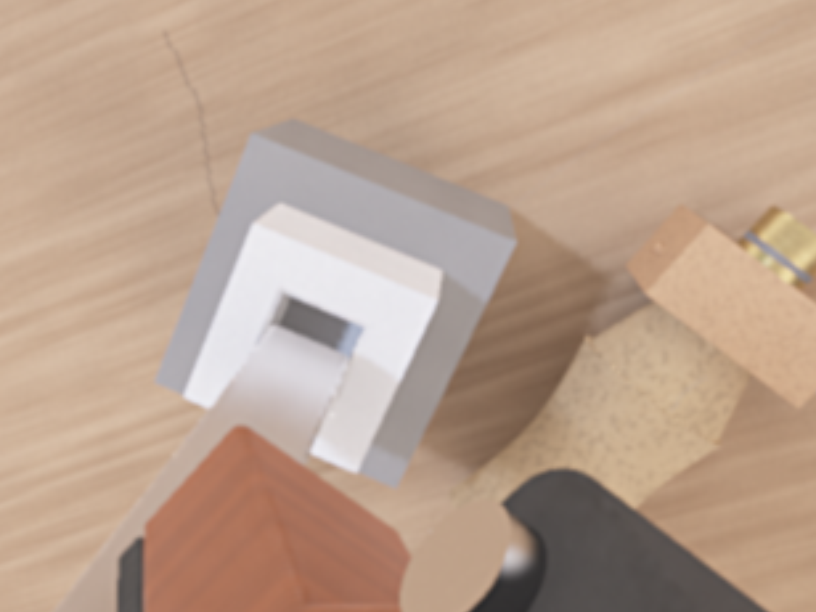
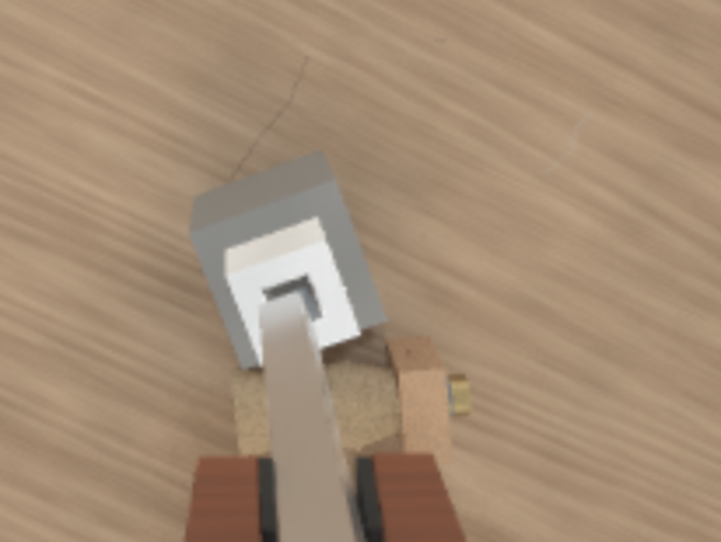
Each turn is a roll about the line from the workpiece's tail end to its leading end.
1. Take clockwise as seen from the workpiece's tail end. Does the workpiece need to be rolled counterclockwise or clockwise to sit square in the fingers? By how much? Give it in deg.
Clockwise, 19°

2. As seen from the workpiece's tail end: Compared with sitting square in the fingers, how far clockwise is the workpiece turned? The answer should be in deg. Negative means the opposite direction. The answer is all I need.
-19

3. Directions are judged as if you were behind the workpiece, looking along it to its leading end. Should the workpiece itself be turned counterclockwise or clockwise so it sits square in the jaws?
Clockwise

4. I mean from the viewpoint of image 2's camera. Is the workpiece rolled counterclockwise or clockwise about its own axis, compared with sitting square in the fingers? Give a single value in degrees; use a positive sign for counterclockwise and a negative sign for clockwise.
+19
